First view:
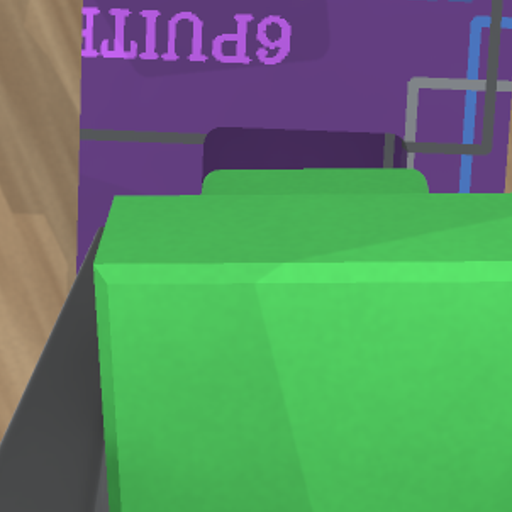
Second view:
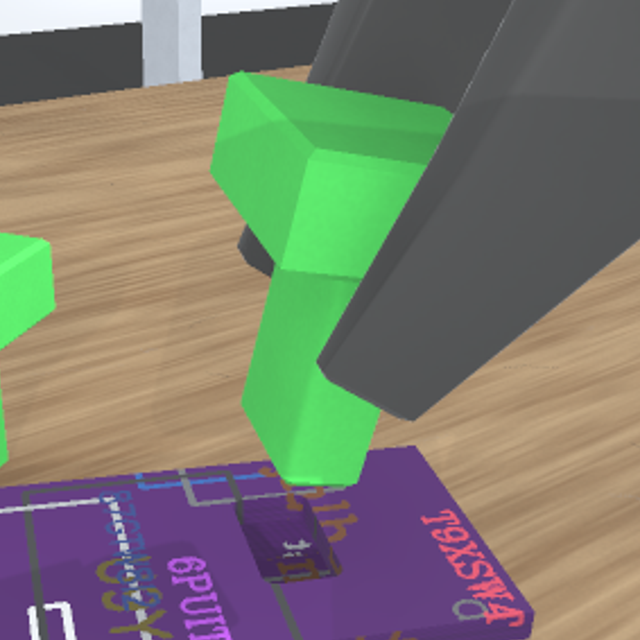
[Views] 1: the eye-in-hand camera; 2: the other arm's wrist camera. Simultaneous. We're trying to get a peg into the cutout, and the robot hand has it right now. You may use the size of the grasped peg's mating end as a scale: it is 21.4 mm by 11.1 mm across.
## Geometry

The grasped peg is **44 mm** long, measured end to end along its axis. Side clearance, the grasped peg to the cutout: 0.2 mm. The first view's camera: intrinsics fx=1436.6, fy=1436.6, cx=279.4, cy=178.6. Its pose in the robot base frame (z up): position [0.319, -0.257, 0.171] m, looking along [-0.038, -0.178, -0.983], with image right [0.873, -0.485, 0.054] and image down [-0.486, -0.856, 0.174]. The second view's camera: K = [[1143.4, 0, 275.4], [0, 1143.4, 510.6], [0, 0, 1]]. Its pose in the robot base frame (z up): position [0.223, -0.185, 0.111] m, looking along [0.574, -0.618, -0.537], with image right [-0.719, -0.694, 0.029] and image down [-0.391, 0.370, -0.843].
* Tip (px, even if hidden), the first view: [314, 217]
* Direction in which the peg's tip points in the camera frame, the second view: [-0.23, 0.82, 0.53]
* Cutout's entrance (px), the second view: [285, 536]
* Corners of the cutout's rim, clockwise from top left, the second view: [230, 501], [304, 493], [346, 575], [264, 585]
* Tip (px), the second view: [295, 447]
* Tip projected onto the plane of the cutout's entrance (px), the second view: [291, 535]
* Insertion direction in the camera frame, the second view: [-0.03, 0.84, 0.54]
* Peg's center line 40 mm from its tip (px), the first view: [321, 435]
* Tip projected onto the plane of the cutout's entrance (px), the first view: [304, 190]
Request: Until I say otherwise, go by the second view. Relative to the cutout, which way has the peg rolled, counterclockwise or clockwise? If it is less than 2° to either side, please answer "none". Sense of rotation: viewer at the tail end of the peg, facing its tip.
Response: Counterclockwise
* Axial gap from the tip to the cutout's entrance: 14.5 mm
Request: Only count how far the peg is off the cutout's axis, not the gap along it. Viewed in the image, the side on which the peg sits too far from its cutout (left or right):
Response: Right
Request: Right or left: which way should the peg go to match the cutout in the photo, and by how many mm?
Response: Left, 0.8 mm
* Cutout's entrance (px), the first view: [304, 183]
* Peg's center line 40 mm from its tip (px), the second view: [376, 160]
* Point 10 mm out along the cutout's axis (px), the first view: [311, 200]
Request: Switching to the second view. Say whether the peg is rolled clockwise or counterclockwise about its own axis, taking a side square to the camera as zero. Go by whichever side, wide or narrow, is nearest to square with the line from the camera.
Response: Counterclockwise
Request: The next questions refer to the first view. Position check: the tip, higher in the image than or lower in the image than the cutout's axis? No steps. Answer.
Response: Lower
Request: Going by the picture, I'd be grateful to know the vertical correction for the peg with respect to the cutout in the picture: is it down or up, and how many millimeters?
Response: Up, 0.8 mm
